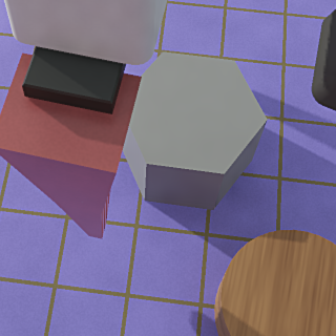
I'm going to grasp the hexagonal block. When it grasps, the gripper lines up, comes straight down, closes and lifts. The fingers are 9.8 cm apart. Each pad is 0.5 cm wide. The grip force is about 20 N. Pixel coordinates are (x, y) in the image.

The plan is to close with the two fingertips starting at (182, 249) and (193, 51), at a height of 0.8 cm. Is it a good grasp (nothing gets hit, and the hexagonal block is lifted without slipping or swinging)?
Yes.
